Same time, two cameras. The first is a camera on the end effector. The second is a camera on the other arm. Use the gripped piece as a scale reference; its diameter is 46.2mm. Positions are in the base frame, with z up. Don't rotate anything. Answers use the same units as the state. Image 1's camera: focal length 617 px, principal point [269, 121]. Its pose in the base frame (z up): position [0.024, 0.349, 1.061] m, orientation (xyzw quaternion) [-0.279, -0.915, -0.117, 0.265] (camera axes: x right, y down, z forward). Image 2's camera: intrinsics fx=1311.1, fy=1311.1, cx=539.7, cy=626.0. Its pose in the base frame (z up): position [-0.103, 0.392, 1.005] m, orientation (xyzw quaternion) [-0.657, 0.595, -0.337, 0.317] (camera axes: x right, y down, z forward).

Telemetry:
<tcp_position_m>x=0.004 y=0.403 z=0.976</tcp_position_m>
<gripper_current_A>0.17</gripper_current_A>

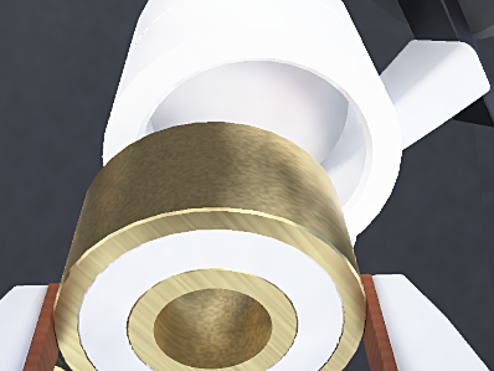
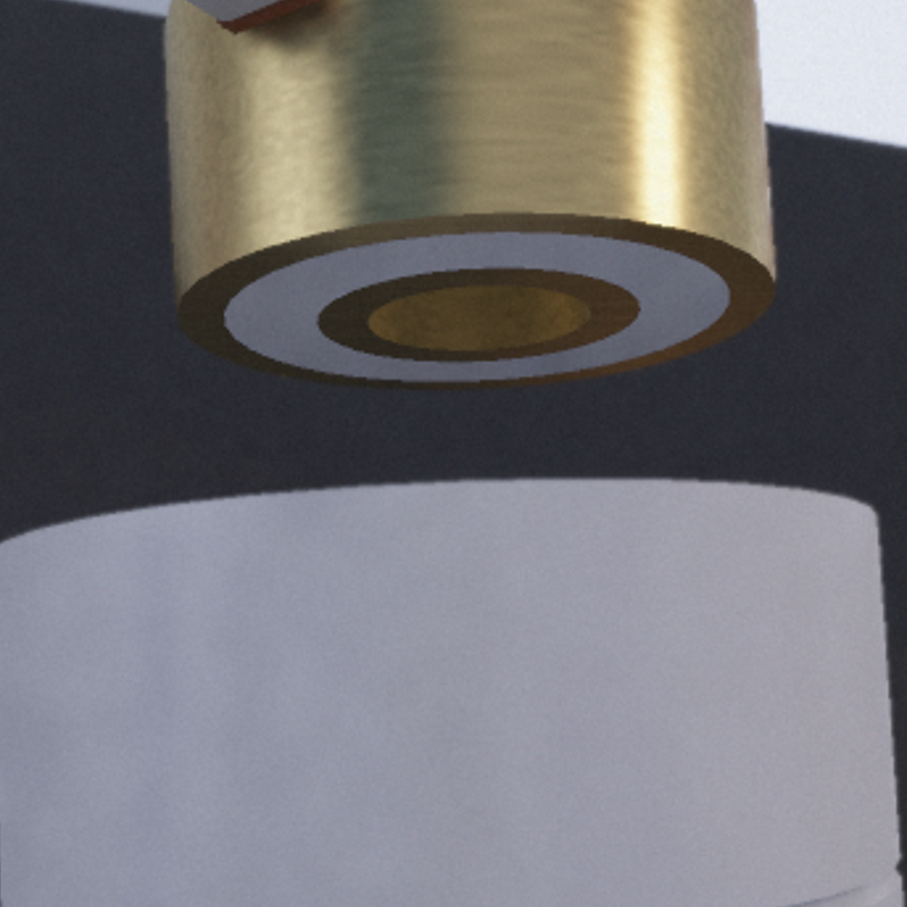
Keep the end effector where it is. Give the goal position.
x=0.004 y=0.403 z=0.976
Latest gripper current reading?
0.17 A
